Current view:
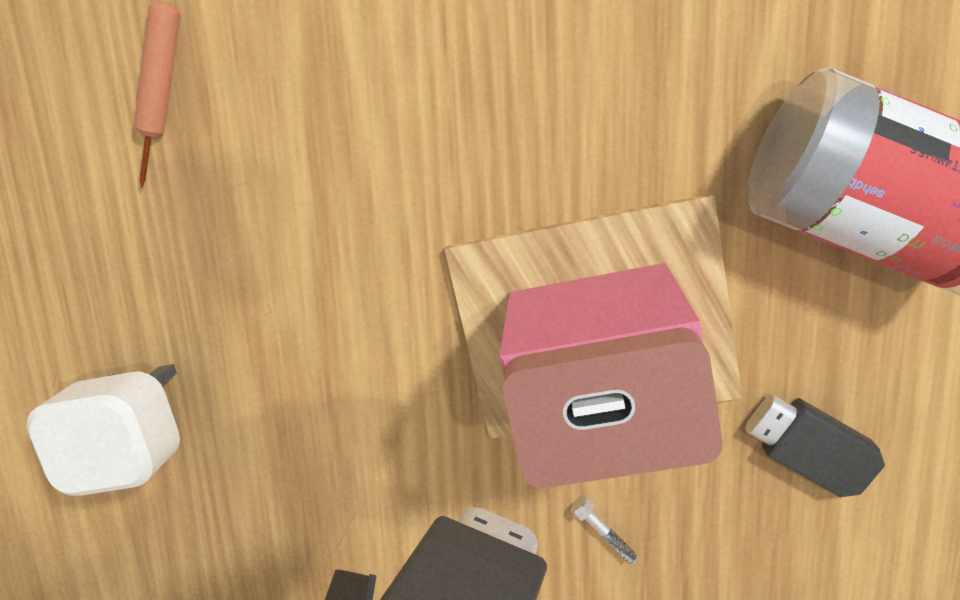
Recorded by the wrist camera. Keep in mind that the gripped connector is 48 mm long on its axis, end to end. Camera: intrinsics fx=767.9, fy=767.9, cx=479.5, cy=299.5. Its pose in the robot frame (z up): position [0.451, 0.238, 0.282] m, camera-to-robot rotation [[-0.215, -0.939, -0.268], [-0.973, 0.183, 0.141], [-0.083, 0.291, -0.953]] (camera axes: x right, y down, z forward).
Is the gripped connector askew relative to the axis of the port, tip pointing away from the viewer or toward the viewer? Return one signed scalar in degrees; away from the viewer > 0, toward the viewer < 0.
+5.2
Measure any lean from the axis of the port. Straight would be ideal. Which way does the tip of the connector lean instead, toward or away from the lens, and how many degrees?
Away from the lens, 5.2°
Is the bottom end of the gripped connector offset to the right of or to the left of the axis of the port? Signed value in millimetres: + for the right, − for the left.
-23.6
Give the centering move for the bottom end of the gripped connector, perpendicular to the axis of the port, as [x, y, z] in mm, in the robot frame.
[0.0, -23.9, 0.0]
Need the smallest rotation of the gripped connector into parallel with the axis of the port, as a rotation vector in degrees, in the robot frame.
[10, -7, 0]
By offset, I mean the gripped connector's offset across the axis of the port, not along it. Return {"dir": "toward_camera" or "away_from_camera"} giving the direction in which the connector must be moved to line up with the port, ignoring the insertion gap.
{"dir": "toward_camera"}
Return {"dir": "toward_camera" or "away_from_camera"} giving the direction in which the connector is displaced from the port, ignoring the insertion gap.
{"dir": "away_from_camera"}
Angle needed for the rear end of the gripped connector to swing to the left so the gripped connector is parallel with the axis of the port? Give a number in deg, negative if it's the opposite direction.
-10.7
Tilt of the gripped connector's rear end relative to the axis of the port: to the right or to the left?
left
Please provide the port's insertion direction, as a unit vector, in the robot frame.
[0.00, 0.00, -1.00]
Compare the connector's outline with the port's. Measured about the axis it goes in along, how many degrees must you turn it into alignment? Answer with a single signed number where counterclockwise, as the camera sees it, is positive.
+28.1 degrees
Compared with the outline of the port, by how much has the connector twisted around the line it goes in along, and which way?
Clockwise, 28.1°.
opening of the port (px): (598, 409)
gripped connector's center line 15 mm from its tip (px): (478, 572)
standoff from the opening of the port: 49.9 mm
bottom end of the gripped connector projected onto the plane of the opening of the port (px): (509, 424)
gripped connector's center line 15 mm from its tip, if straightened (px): (493, 579)
